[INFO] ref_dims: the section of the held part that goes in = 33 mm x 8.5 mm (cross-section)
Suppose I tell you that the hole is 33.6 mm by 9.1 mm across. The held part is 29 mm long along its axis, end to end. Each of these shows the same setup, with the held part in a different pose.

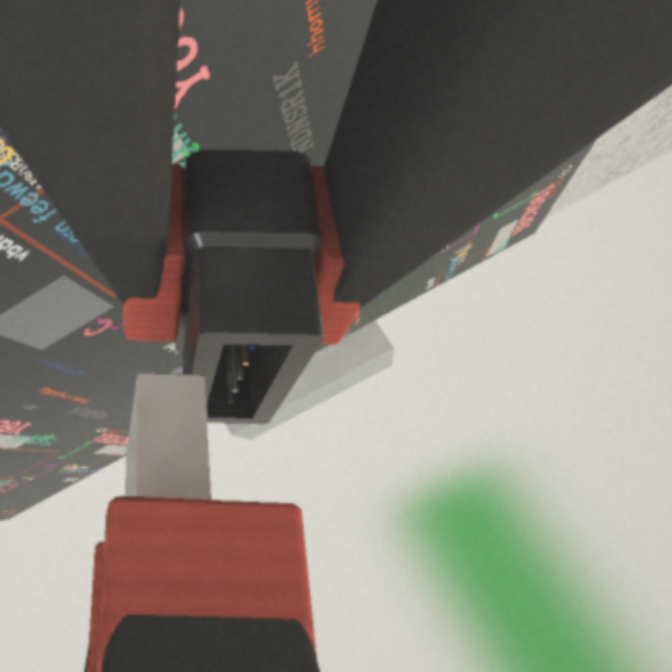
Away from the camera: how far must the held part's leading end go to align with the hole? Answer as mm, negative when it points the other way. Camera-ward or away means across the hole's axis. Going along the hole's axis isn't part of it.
1
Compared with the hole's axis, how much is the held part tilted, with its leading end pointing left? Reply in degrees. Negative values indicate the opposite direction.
1.7
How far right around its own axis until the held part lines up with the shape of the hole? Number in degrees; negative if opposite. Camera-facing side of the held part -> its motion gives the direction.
-4.4
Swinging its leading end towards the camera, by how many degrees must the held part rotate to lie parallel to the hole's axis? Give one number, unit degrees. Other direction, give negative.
5.1

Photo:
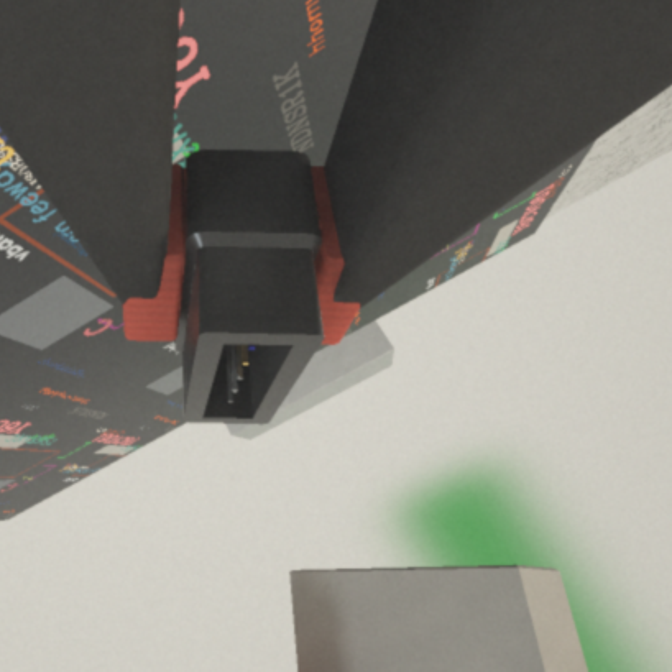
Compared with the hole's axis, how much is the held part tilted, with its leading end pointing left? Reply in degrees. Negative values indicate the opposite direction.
-0.4
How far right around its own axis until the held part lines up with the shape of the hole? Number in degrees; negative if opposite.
-33.1
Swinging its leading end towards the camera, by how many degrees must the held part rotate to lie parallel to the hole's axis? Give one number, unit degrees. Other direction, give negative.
-0.8

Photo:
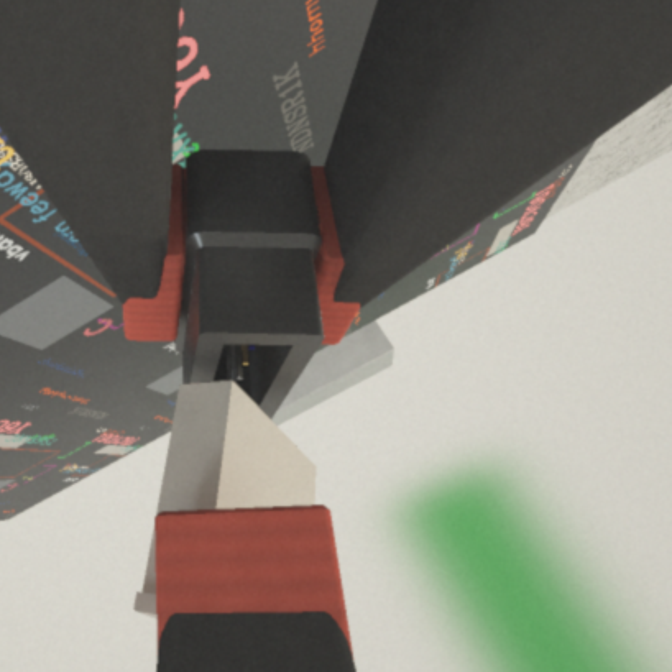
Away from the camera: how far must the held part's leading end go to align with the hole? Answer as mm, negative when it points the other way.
-6
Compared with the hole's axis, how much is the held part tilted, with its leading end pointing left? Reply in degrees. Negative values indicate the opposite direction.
-9.1
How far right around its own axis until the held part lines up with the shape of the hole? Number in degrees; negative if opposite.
33.4
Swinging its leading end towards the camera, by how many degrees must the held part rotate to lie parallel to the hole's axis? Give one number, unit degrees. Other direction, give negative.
6.2

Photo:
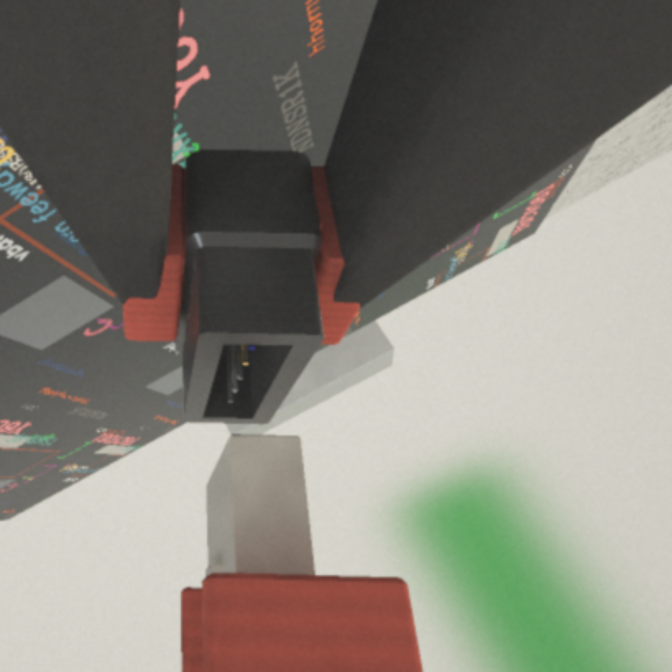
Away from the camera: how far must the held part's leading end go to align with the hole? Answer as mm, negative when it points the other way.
0
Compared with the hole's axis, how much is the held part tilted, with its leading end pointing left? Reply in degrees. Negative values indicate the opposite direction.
0.0
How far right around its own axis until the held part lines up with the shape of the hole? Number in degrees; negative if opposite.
0.0
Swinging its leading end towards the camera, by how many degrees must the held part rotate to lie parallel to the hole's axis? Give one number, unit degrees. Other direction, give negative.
0.0

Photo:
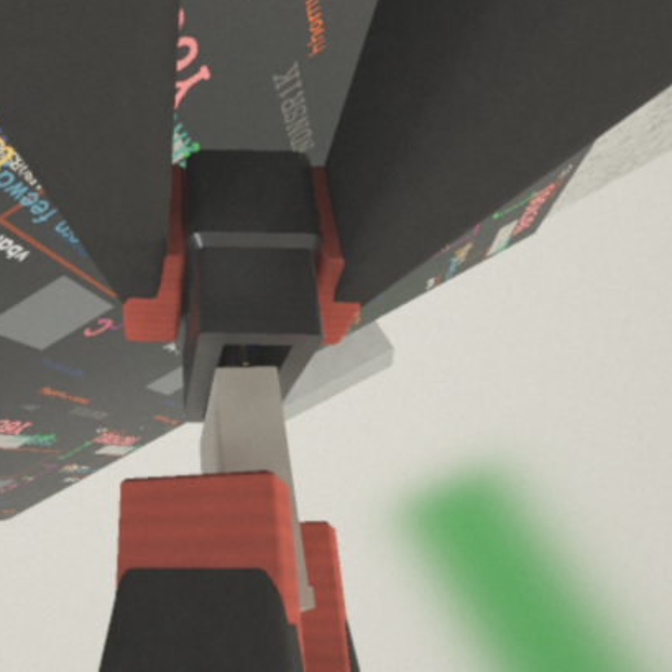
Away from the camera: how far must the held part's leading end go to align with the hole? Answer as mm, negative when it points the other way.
-6
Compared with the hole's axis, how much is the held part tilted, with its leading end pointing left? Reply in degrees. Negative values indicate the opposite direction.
2.3
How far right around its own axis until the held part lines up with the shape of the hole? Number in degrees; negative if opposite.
0.1
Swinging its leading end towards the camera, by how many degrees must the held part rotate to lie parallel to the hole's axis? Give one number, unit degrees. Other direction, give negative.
3.8

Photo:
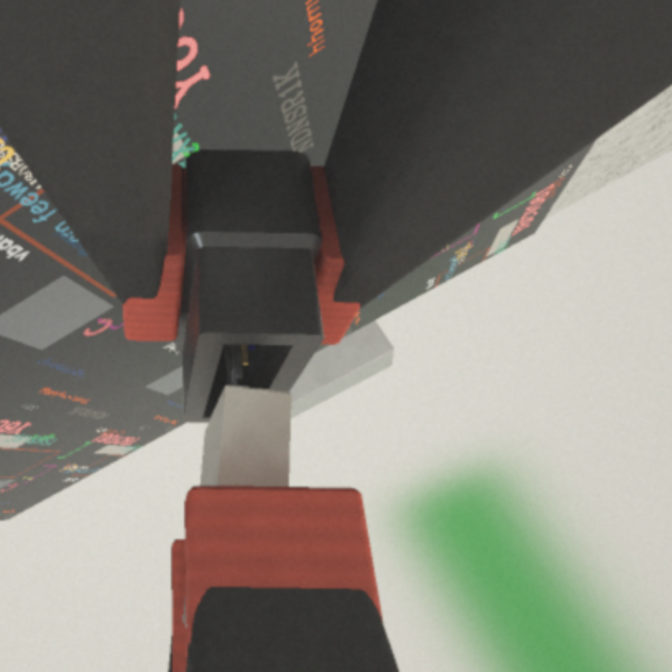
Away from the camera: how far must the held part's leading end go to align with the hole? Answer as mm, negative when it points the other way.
-2
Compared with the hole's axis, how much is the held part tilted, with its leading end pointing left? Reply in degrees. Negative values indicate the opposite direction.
-6.8
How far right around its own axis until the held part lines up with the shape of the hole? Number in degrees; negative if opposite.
0.0
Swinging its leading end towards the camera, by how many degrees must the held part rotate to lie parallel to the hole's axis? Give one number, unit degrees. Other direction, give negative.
-3.8

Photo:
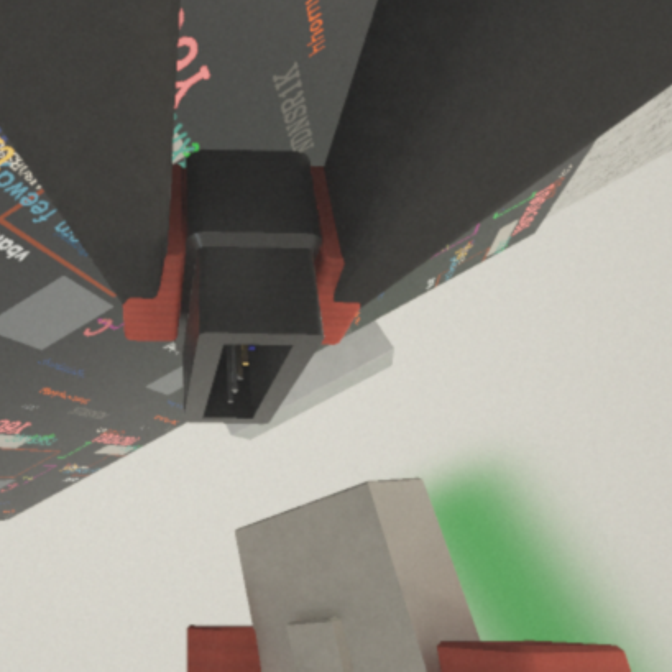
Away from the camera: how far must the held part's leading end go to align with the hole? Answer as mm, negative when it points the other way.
-3
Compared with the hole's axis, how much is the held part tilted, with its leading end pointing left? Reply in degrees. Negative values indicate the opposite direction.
8.7
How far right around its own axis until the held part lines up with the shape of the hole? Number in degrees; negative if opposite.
-21.0

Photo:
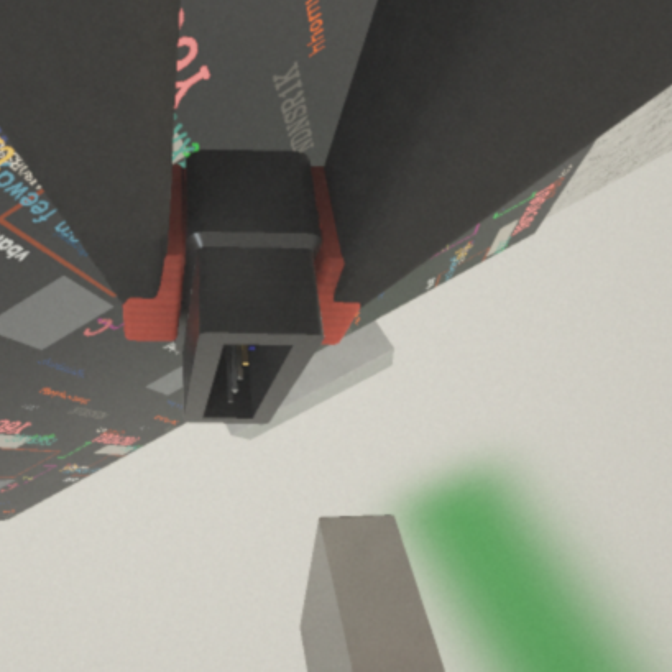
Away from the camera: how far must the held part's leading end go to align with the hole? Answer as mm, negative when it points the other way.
-3
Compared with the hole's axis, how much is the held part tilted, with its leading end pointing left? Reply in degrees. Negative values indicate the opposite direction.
4.8
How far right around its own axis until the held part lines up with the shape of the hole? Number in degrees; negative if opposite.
6.2
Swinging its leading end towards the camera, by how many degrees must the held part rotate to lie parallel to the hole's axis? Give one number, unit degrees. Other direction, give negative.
19.8
